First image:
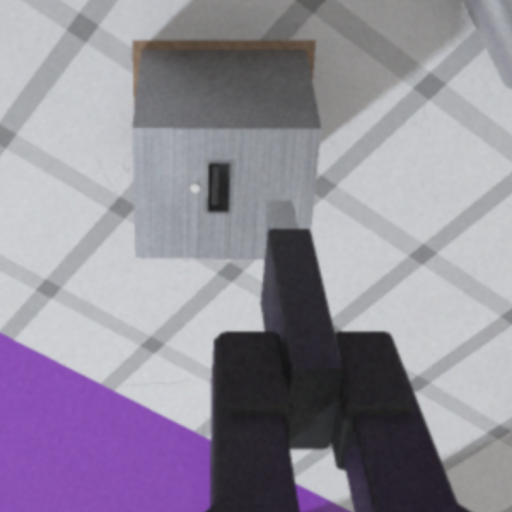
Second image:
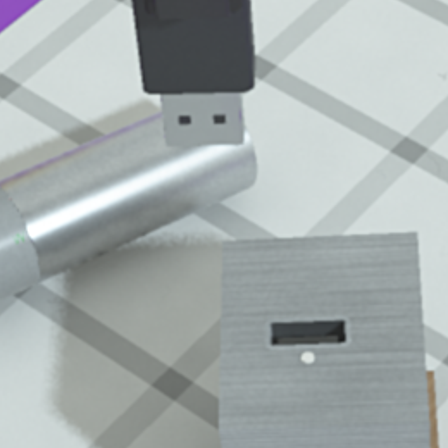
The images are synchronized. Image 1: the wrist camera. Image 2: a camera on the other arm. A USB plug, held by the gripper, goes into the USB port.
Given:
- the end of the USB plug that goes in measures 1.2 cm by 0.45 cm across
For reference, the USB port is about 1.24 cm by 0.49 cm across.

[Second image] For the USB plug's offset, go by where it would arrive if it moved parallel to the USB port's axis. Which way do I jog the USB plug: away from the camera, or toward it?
toward
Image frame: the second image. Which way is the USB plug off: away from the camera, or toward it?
away
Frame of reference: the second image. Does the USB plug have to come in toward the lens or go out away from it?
in
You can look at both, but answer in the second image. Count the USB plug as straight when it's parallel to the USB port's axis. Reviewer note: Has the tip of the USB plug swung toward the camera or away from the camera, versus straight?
The tip has swung 3° toward the camera.
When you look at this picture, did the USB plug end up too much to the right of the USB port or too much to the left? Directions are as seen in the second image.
left
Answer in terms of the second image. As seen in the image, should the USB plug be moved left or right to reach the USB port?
Right
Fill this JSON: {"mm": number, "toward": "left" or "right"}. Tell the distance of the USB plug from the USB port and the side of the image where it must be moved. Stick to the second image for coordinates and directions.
{"mm": 12.4, "toward": "right"}
